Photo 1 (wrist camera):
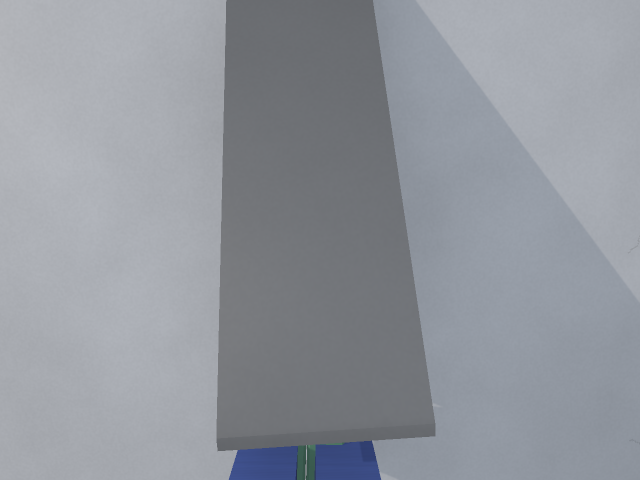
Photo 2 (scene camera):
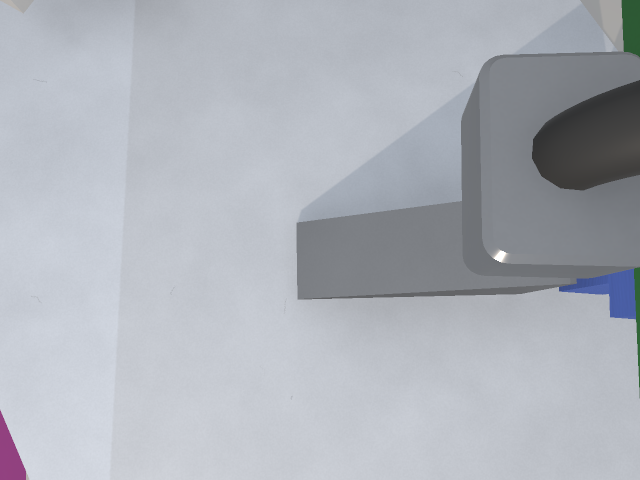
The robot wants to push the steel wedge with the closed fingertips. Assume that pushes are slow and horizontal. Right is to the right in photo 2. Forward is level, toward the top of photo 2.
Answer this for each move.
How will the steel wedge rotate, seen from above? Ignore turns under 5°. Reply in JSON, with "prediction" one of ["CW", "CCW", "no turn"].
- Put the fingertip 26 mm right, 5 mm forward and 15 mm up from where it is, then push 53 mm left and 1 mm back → {"prediction": "no turn"}
